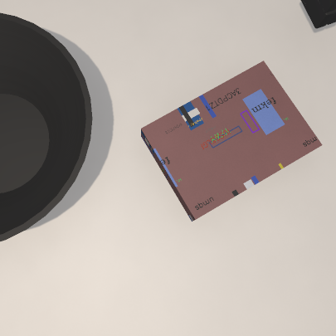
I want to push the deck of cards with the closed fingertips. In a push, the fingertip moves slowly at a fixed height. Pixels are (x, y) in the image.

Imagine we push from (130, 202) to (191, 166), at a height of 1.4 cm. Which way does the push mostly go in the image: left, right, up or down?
right

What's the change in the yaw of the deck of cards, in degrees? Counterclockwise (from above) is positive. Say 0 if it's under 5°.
0
